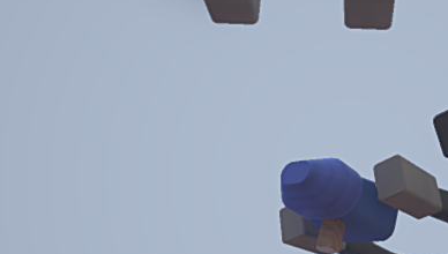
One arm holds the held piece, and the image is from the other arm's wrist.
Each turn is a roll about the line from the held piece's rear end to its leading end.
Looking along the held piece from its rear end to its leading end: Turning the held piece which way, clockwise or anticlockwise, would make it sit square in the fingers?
Clockwise

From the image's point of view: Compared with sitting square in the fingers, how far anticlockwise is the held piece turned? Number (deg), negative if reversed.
-19

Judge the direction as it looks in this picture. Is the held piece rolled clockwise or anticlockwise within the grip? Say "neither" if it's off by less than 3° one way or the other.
Clockwise
